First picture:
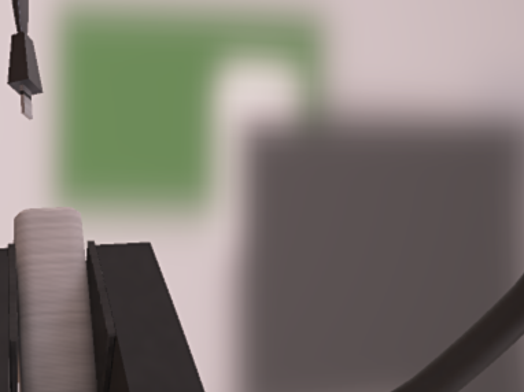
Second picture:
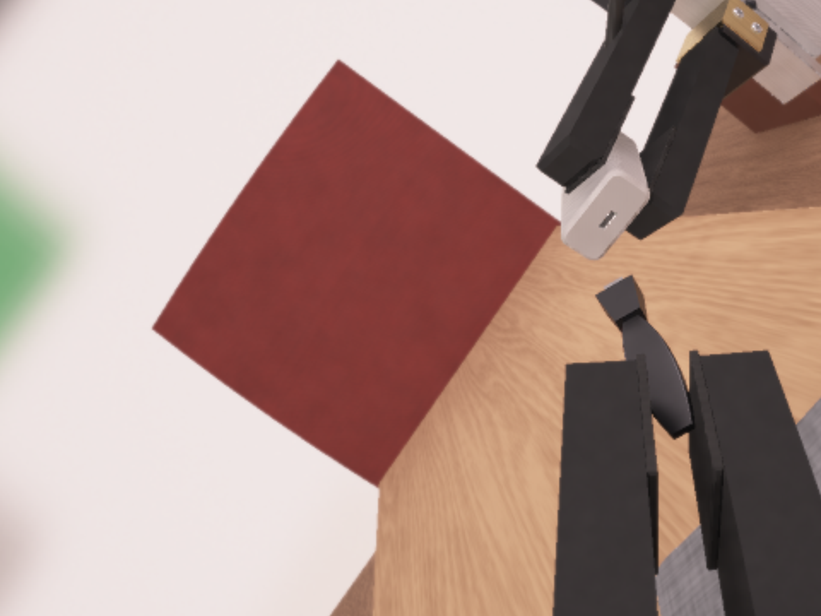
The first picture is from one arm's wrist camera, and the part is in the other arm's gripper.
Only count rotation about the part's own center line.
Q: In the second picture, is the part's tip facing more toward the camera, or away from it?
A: Away
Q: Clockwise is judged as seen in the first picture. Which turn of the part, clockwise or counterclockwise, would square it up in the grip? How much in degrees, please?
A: 25 degrees counterclockwise
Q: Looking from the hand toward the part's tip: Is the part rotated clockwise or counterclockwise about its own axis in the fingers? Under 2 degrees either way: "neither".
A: Counterclockwise
